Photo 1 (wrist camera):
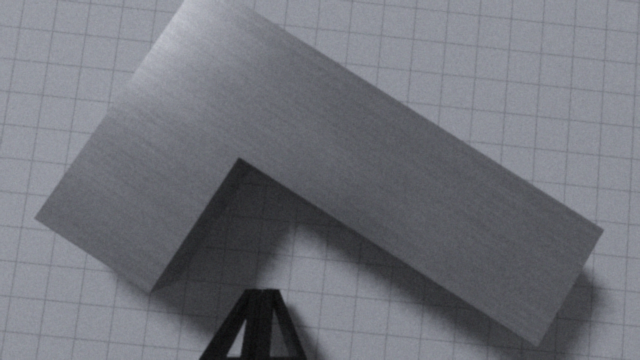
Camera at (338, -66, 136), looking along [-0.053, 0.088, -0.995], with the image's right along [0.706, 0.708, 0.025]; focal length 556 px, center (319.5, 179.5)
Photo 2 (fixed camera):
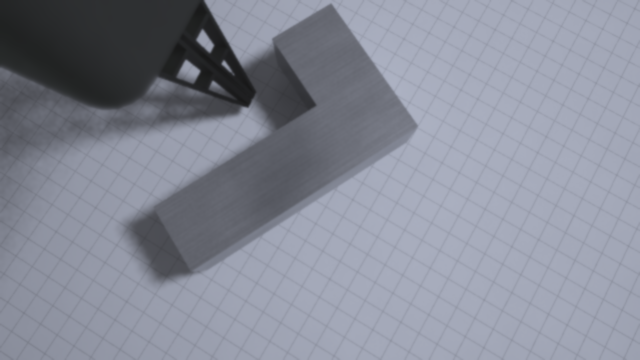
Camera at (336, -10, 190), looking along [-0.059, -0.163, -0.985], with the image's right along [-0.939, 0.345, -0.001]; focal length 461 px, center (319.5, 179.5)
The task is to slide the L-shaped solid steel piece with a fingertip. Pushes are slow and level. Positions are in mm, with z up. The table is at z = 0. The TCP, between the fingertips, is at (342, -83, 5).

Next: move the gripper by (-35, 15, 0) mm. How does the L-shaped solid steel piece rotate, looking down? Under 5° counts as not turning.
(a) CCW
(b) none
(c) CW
c
